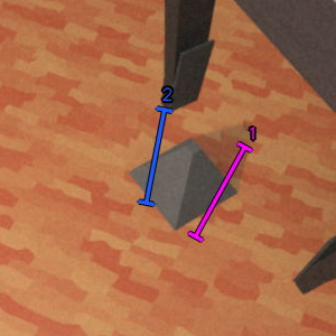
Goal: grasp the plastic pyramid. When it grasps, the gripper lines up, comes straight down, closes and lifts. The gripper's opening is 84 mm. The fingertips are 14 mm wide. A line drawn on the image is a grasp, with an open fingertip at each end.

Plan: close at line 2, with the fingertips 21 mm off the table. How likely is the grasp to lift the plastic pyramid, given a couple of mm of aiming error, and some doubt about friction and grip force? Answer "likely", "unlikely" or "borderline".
unlikely
